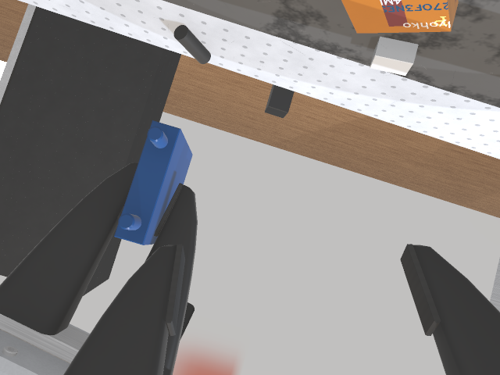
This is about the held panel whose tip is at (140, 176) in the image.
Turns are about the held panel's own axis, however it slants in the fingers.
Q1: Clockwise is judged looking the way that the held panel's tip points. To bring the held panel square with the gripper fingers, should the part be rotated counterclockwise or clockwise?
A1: counterclockwise
